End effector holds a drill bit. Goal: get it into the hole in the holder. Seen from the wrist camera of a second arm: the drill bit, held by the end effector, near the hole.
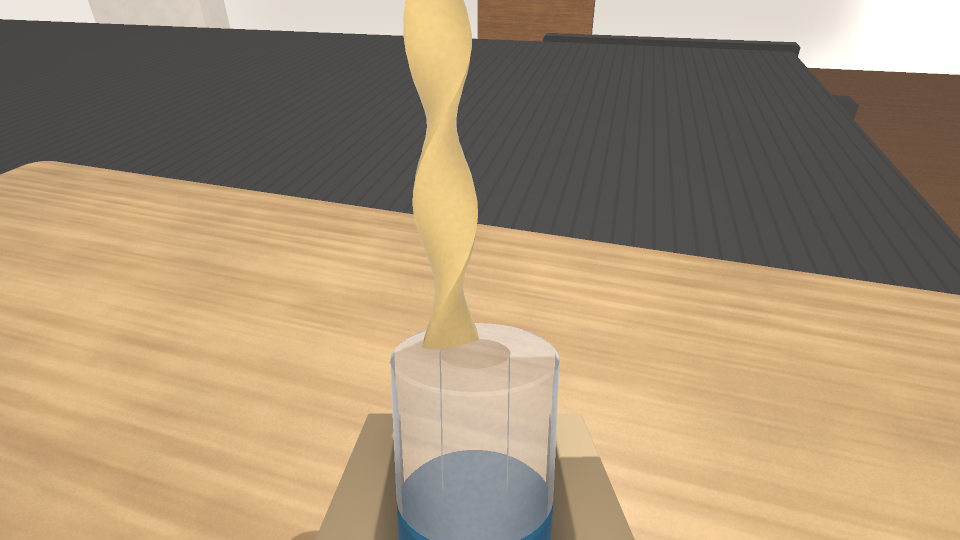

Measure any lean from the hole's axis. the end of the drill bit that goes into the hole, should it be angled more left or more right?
left
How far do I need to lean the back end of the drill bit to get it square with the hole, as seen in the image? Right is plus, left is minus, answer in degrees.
2°
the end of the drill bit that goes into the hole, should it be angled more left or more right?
left
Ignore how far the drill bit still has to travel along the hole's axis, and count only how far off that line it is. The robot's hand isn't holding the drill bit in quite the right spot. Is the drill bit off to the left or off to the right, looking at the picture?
It's off to the left.
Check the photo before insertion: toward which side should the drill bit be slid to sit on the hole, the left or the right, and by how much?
The right, 3 mm
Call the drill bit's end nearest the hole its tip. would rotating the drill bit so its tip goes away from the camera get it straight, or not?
yes
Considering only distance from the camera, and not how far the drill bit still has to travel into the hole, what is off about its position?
It is too far from the camera
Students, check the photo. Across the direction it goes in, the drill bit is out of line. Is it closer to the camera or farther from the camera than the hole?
Farther
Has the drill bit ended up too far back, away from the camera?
Yes
